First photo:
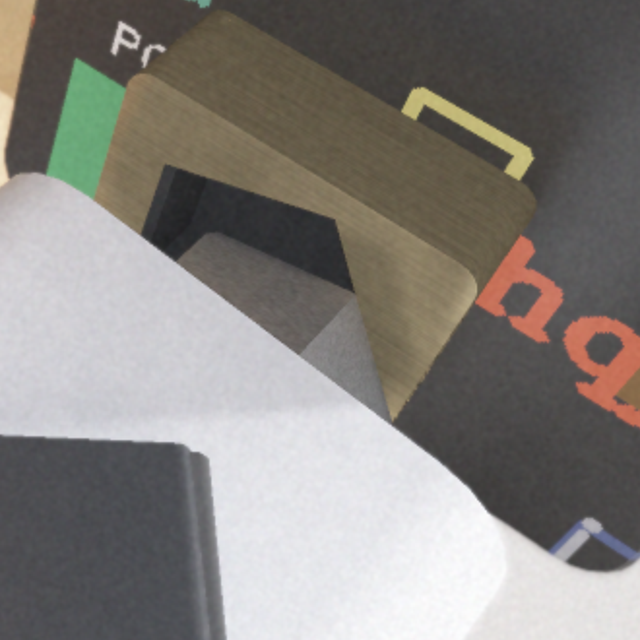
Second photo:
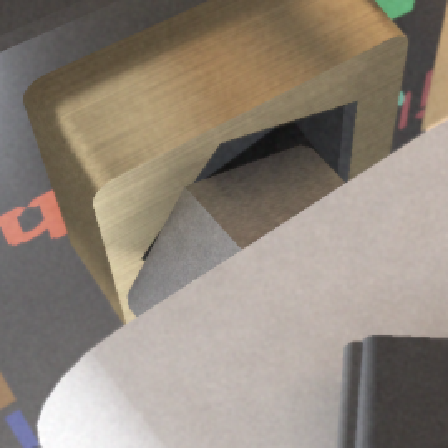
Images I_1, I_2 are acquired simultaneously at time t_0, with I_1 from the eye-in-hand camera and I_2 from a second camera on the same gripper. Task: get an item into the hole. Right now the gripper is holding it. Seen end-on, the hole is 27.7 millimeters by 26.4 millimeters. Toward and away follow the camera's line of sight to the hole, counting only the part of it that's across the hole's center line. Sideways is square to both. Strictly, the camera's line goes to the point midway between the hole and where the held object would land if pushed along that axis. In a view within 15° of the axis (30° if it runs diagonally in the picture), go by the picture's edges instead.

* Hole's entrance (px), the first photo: (244, 291)
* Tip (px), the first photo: (283, 338)
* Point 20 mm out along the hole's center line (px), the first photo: (138, 409)
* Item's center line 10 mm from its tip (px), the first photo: (224, 399)
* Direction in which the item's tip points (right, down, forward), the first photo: [0.67, -0.57, 0.48]
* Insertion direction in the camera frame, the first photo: [0.60, -0.55, 0.58]
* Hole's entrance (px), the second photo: (262, 193)
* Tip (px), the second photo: (227, 231)
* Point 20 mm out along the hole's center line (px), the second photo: (360, 324)
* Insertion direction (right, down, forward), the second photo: [-0.60, -0.73, 0.32]
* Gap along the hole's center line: 2.3 mm
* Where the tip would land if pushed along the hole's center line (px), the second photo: (216, 217)
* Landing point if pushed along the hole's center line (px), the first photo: (294, 325)

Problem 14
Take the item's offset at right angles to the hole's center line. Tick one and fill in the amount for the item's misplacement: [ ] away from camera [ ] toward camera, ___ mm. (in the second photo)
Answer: Toward camera, 1.9 mm

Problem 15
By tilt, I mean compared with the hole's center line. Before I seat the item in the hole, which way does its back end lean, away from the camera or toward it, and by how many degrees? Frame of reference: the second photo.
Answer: Toward the camera, by 5 degrees.

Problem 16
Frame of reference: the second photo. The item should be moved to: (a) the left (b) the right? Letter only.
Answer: b

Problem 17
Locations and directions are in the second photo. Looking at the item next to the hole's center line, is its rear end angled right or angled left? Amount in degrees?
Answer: 5° right

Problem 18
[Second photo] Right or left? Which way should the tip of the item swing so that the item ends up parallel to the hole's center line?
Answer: Right

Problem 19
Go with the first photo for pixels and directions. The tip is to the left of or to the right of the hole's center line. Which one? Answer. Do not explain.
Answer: Right
